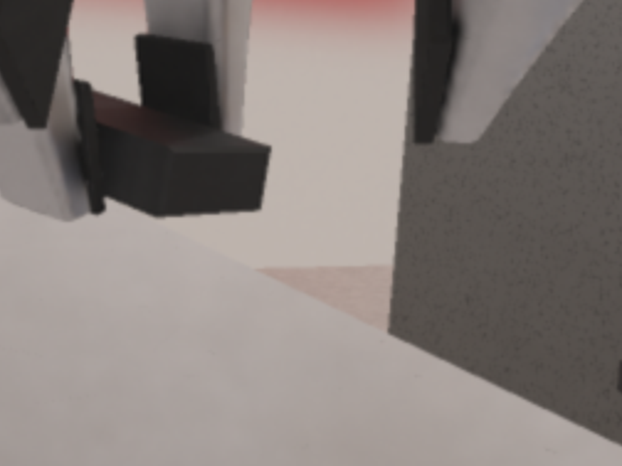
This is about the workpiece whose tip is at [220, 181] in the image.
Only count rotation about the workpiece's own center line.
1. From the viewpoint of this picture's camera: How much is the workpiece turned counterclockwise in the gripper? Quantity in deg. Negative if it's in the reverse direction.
-17
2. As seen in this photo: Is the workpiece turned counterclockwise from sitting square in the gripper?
No
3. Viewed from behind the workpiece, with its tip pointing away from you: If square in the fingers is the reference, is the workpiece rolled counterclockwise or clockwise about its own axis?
Counterclockwise
